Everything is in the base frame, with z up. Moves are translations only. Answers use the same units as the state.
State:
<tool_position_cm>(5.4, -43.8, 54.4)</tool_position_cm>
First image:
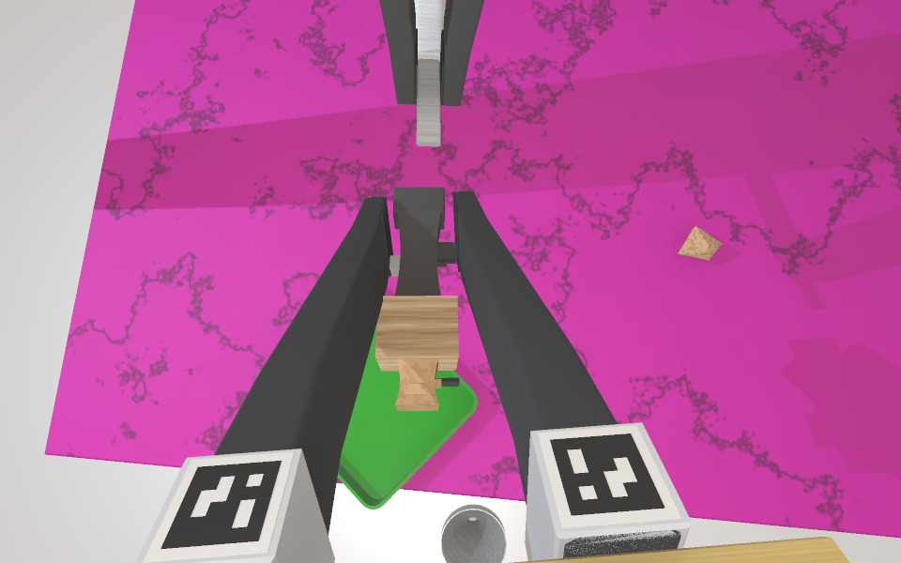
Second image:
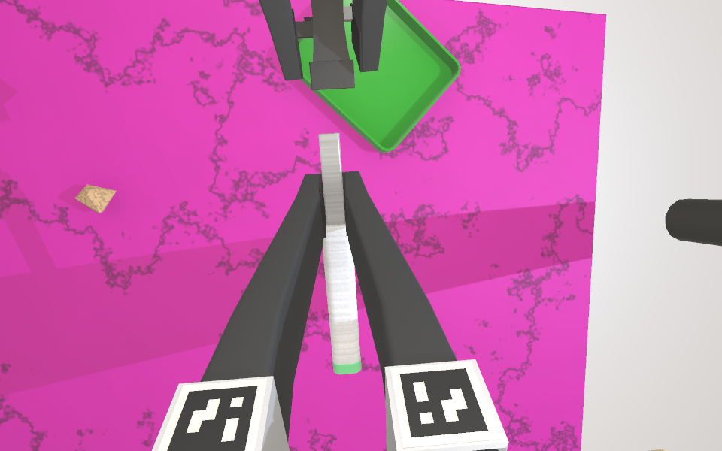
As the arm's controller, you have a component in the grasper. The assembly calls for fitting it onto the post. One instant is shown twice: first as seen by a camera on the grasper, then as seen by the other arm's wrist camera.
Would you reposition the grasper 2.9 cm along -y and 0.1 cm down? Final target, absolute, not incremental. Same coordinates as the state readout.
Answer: (5.4, -46.7, 54.3)
